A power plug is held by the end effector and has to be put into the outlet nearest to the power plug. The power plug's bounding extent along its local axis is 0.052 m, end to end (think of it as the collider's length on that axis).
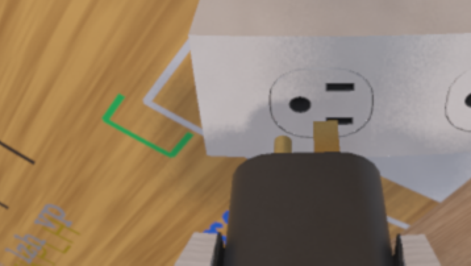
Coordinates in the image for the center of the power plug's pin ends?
(305, 140)
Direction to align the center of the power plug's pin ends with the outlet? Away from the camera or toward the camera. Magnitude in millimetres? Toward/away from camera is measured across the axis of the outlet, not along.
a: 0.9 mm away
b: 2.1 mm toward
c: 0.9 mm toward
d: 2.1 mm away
b
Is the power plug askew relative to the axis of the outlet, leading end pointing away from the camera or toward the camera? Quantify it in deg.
away, 1.1°
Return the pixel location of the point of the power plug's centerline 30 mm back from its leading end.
(307, 228)
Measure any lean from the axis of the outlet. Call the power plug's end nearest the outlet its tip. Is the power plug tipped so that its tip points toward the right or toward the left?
Its tip points toward the left.
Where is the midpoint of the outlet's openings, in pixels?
(321, 104)
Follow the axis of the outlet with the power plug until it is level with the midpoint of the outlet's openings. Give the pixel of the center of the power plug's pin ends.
(306, 110)
